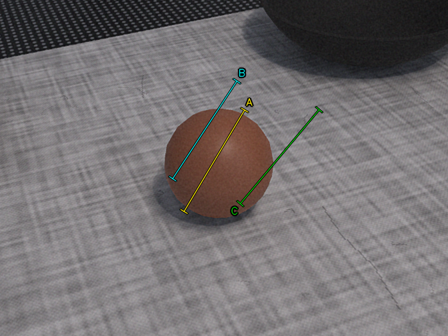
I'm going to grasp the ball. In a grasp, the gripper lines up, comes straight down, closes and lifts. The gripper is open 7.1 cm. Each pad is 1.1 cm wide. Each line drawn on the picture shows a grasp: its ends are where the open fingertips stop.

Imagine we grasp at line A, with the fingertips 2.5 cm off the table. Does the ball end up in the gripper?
Yes.
